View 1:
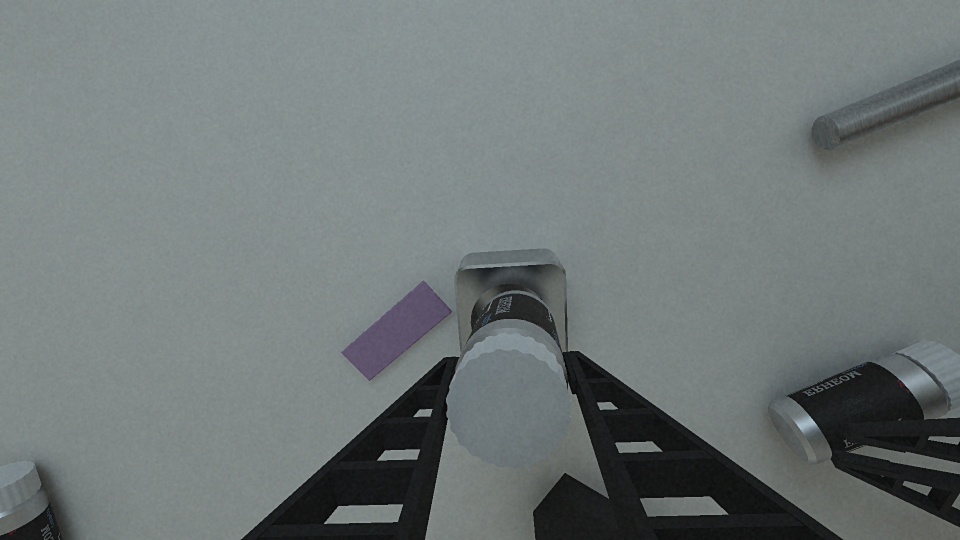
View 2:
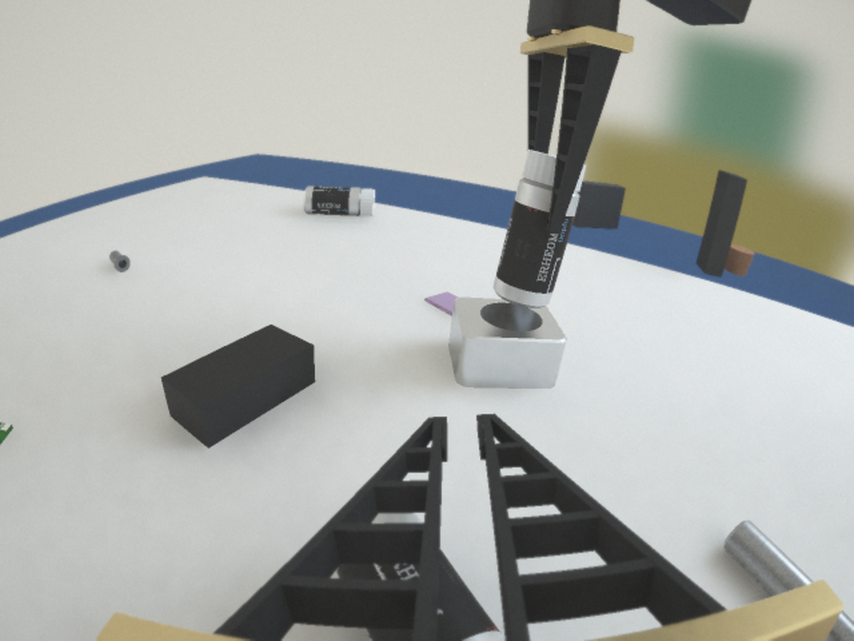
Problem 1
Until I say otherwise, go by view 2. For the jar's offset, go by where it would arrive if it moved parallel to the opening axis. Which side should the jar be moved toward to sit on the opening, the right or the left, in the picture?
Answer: left
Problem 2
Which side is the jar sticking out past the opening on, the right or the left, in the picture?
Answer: right
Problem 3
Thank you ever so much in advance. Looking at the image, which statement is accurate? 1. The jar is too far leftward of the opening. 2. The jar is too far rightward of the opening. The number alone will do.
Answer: 2
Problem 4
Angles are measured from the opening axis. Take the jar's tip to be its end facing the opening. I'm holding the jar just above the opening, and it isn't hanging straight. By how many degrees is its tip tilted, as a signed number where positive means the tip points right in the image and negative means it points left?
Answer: -5°
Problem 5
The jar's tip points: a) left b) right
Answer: a
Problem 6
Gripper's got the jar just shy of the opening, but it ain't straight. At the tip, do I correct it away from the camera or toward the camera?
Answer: Away
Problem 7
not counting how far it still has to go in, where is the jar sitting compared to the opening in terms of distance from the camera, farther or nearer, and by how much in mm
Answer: nearer, 1.6 mm
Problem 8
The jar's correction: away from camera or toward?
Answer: Away from the camera.
